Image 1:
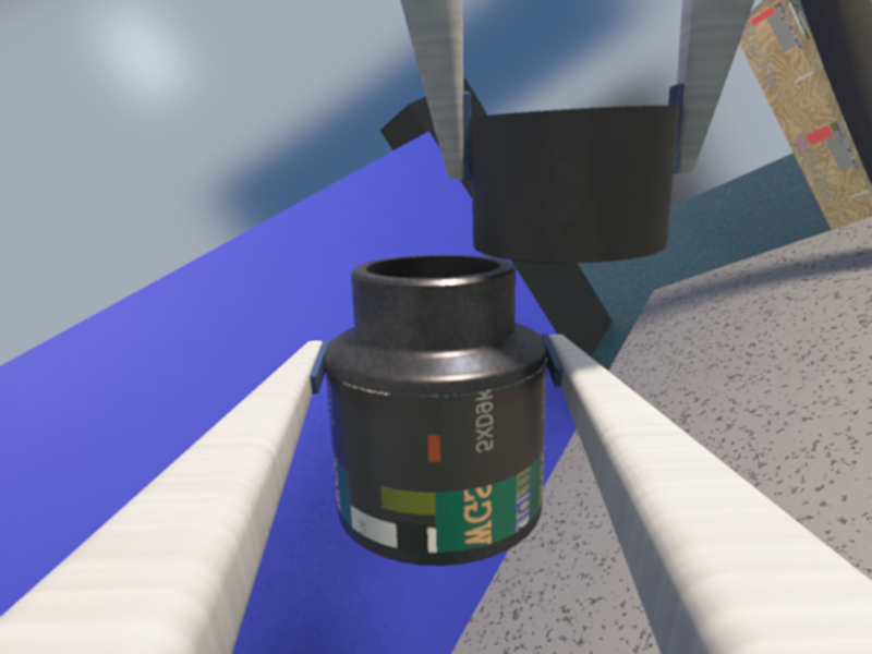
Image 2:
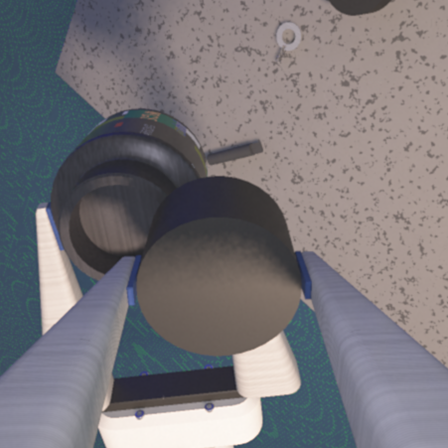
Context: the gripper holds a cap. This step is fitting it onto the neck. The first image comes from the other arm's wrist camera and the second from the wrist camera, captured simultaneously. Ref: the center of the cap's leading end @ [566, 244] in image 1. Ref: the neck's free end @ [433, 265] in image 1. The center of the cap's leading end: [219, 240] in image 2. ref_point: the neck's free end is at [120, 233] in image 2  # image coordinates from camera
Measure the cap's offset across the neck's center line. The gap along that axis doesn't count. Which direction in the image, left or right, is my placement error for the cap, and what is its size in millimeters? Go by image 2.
Right, 33 mm

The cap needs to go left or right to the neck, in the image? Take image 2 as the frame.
Left

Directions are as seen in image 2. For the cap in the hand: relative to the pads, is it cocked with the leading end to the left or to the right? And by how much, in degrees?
Right, 1 deg

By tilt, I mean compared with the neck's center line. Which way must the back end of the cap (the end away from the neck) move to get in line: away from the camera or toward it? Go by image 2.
Toward it

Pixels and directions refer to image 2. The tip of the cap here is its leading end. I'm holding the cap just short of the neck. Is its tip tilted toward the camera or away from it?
Toward the camera.
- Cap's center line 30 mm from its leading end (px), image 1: [570, 115]
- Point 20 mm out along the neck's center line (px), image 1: [430, 186]
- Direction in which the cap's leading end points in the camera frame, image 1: [0.05, 0.95, 0.31]
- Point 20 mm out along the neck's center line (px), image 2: [109, 260]
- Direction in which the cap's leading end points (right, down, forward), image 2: [-0.02, -0.45, 0.89]
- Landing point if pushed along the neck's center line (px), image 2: [218, 234]
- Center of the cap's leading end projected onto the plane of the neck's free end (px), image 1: [565, 264]
